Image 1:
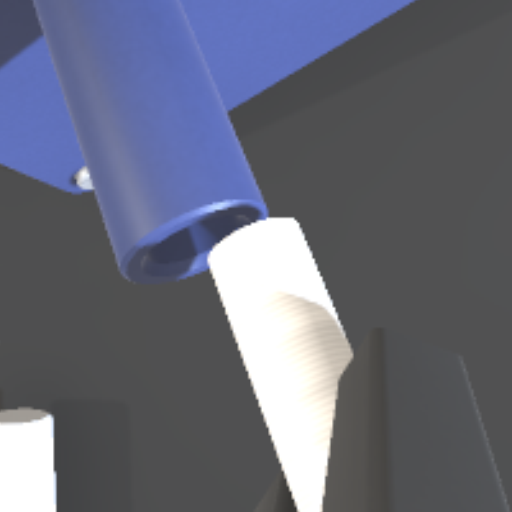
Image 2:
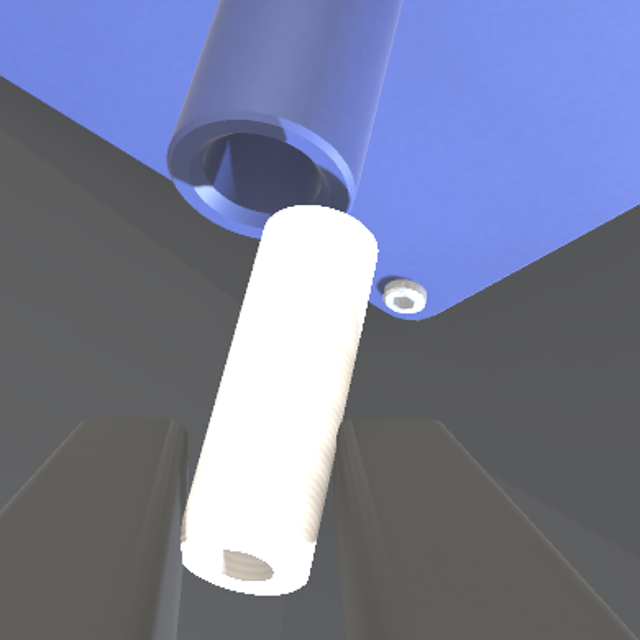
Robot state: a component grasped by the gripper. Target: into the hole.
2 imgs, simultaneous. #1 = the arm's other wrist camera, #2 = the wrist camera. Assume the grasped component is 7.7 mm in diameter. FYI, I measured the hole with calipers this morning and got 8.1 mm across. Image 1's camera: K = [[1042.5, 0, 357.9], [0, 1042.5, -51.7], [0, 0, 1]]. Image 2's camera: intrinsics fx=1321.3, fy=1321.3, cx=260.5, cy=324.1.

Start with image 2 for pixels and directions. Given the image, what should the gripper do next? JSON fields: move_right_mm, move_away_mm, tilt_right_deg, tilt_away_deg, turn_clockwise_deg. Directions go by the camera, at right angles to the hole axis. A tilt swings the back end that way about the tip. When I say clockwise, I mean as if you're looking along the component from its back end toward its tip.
{"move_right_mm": -5.0, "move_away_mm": -1.0, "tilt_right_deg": 0, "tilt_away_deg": 1, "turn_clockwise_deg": 0}
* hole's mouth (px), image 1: (197, 246)
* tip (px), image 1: (253, 243)
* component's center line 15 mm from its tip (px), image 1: (325, 427)
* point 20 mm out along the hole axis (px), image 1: (288, 491)
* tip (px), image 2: (320, 244)
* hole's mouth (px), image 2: (258, 183)
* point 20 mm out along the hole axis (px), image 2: (182, 442)
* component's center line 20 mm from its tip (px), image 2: (254, 510)
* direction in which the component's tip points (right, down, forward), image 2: [0.22, -0.80, 0.56]
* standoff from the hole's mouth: 3 mm
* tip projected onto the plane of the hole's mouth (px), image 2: (328, 212)
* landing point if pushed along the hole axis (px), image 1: (241, 213)
